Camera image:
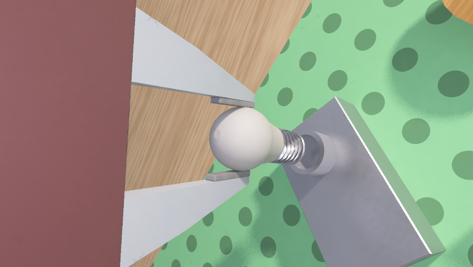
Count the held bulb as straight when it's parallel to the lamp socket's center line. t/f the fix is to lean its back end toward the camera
true
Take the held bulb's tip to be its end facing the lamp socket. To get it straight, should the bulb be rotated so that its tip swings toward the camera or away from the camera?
Away from the camera
